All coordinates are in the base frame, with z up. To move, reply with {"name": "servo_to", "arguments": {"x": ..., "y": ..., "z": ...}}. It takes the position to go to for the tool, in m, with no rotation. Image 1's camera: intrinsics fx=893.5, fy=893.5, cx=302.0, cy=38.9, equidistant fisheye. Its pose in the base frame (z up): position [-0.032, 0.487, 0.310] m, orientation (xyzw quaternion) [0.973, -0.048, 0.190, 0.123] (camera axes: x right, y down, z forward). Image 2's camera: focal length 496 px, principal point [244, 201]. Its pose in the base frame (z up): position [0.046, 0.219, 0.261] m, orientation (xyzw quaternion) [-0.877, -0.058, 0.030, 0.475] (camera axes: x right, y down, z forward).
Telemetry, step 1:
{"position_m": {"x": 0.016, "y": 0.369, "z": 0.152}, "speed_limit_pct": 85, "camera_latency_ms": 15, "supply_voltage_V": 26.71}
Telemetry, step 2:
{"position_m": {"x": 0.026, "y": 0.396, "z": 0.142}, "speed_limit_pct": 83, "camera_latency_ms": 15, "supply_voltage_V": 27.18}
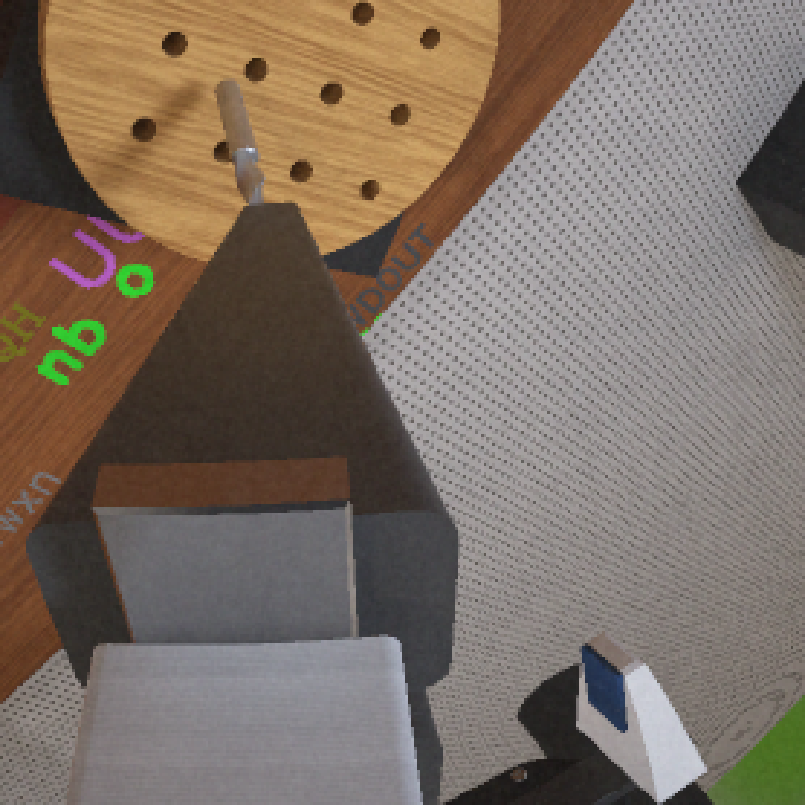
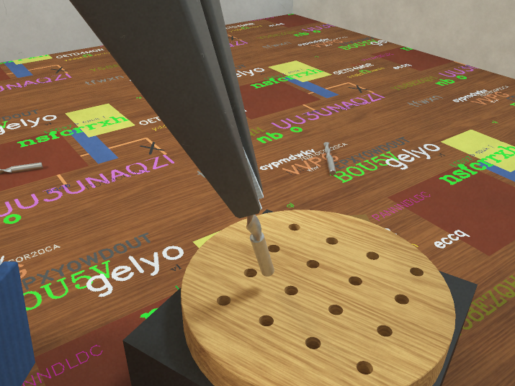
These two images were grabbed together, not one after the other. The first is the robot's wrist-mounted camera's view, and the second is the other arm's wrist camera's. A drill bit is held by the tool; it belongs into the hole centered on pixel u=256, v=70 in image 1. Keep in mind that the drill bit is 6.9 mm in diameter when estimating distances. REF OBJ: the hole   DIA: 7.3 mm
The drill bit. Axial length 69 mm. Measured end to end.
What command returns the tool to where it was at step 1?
{"name": "servo_to", "arguments": {"x": 0.016, "y": 0.369, "z": 0.152}}
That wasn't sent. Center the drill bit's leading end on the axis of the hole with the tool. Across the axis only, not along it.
{"name": "servo_to", "arguments": {"x": 0.039, "y": 0.396, "z": 0.142}}
